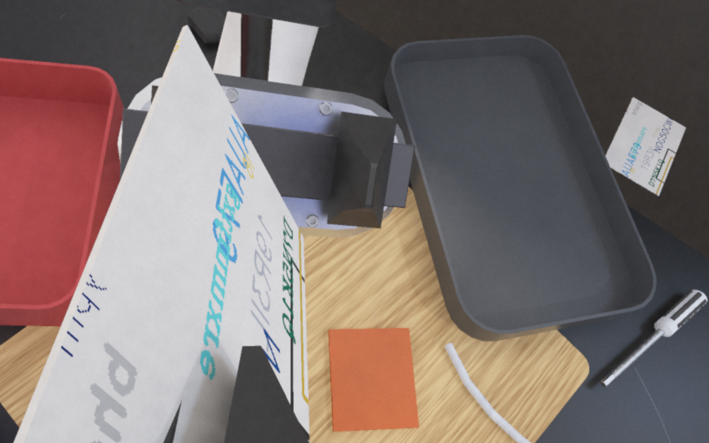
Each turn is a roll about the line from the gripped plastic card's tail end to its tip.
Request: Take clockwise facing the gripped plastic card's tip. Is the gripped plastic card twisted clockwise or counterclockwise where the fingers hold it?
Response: Clockwise

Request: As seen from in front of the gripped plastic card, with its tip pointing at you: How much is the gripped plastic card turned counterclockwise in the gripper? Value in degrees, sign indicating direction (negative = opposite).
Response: -20

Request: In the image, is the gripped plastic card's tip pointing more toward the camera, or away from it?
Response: Away

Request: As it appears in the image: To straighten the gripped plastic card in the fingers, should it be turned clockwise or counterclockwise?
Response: Clockwise
